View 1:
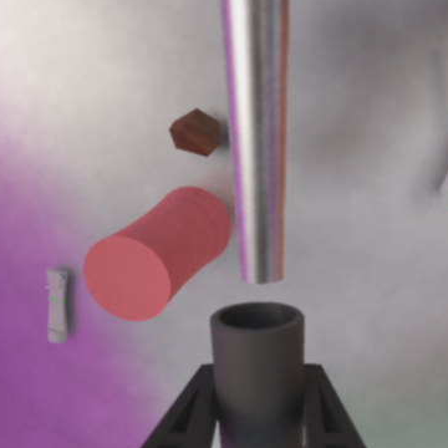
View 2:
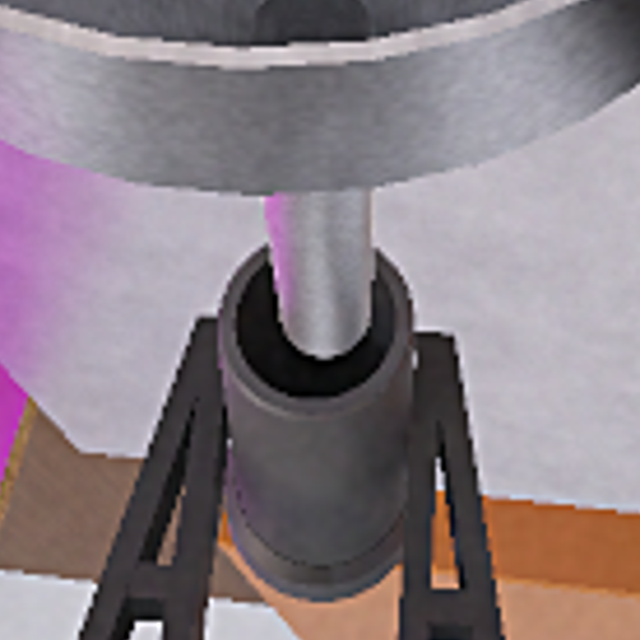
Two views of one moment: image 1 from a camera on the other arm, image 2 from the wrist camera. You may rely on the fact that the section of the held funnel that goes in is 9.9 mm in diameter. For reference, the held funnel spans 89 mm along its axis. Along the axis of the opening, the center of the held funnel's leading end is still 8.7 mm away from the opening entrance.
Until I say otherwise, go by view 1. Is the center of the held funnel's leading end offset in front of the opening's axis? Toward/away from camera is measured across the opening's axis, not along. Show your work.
View 1: tip at [262, 276], opening at [257, 315]
View 2: tip at [325, 310], opening at [315, 318]
Let g be the gap along the axis, d the offset away from view 1's camera, and s the offset to the right in view 1
s ≈ 1.2 mm
In view 1 it looks 7.0 mm out along the axis: 0.94 g + 0.33 d = 7.0
In view 2 it looks 0.6 mm out along the axis: 0.46 g + 0.89 d - 0.08 s = 0.6
Solving: g = 8.8 mm, d = -3.7 mm
=> yes

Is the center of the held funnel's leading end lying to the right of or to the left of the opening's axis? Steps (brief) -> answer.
Tip at [262, 276], opening at [257, 315]
Gap along the axis ≈ 8.7 mm
Pushed straight in, it lands at [263, 321]
Its miss has a component of 6.3 px to the right
Scale that way ≈ 5.23 px/mm
Offset = 6.3 / 5.23 = 1.2 mm
=> right

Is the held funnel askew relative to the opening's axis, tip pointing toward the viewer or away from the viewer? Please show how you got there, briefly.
If it were straight, the held funnel would be seen about 76° from end-on
It's seen about 70° from end-on
Its tail end leans 76 - 70 = 6° toward the viewer, so its tip points away from the viewer
=> away

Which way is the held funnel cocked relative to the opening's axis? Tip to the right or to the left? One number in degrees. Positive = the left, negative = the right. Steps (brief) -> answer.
Tip at [262, 276]
30 mm back along its center line: [257, 78]
If it were straight, that would be at [256, 80]
The difference has a component of 0.1 px to the right
At about 6.78 px/mm, that's 0.1 / 6.78 = 0.0 mm
Its tail end leans asin(0.0 / 30) = 0° that way
=> 0
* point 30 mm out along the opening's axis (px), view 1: [251, 145]
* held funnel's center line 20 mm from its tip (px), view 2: [320, 207]
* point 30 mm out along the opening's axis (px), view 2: [307, 136]
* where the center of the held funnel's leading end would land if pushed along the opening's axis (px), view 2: [327, 357]
